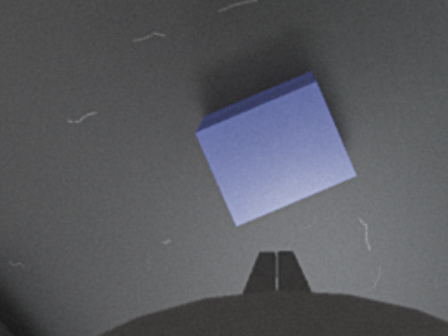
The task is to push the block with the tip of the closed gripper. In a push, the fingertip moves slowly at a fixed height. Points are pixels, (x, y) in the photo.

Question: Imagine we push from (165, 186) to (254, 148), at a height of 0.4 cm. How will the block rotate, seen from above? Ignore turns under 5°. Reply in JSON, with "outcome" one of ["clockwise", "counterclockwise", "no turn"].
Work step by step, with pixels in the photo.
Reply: In the photo, it goes mostly right.
The center of mass is at (275, 144). Projected to the push's height, it's at (275, 139).
The push's line passes through the center of mass.
Pushing right, through the center of mass, slides it with almost no turn.
Answer: {"outcome": "no turn"}
